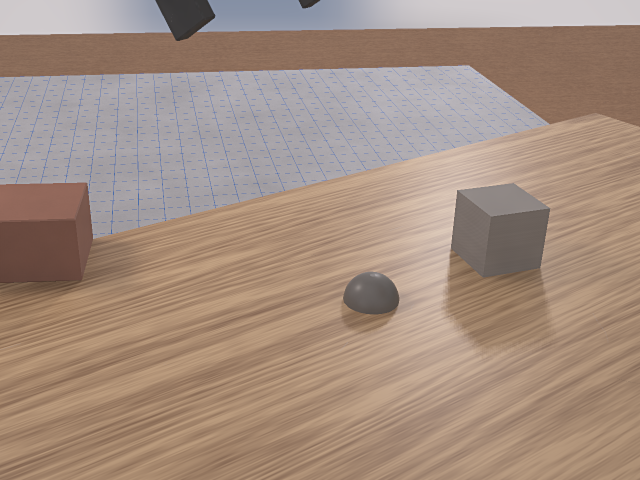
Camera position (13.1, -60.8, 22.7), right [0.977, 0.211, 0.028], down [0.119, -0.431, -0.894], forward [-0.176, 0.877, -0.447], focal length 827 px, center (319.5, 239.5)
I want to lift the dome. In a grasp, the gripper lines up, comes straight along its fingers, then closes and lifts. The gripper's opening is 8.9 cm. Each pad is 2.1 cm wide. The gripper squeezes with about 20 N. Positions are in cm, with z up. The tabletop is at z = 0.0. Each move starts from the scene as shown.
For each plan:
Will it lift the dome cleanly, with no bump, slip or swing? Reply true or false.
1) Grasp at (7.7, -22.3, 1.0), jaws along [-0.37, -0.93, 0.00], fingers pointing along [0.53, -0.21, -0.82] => false
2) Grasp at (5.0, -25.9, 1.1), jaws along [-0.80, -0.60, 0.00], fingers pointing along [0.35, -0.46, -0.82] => false
